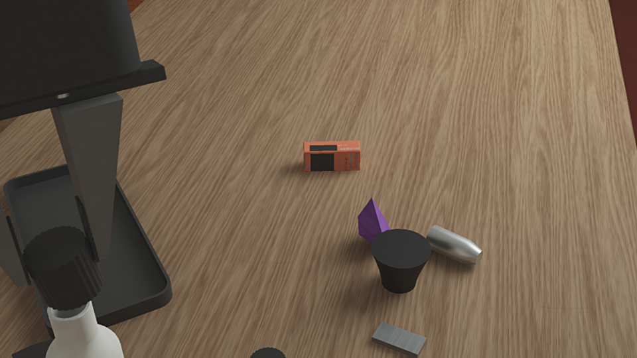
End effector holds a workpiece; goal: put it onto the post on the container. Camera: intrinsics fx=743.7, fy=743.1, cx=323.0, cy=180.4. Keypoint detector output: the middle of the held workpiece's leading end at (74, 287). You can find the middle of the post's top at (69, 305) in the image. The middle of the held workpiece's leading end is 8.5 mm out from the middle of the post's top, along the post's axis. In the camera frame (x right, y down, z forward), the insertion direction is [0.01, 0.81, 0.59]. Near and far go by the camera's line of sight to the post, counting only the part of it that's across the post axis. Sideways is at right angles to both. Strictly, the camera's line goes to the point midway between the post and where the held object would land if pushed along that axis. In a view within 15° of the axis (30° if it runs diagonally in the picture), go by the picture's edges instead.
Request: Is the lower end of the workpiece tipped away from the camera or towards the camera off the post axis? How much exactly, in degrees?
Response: away, 0.5°
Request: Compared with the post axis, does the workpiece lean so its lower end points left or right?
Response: right
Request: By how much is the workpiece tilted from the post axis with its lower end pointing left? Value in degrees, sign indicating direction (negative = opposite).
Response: -7.7
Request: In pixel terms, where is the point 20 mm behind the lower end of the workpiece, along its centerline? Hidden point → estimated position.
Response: (57, 254)
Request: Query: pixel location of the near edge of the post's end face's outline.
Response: (73, 319)
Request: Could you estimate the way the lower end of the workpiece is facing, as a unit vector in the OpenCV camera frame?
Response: [0.12, 0.76, 0.64]
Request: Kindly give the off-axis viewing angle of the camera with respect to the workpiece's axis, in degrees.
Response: 48.5°
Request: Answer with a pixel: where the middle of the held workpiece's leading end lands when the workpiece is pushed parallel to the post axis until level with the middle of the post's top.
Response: (78, 302)
